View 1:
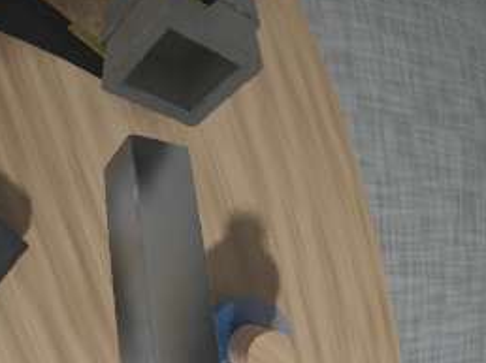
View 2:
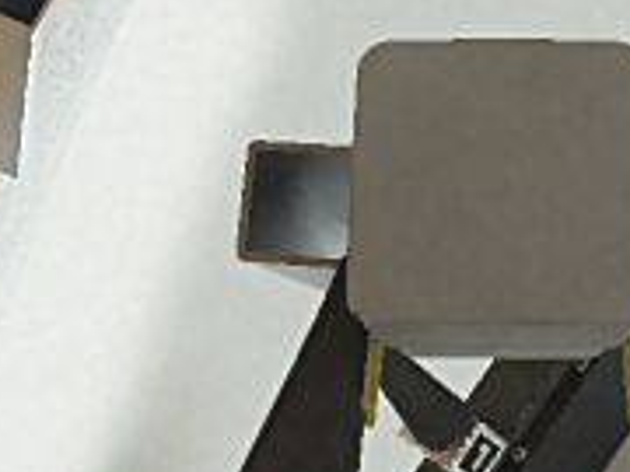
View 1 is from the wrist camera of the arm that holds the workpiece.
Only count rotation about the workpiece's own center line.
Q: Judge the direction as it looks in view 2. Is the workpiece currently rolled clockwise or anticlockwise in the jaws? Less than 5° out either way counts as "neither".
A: anticlockwise
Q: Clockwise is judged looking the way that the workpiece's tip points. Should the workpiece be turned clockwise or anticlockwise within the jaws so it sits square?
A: anticlockwise
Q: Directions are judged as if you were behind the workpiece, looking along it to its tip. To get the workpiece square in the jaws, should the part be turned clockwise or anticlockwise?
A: anticlockwise
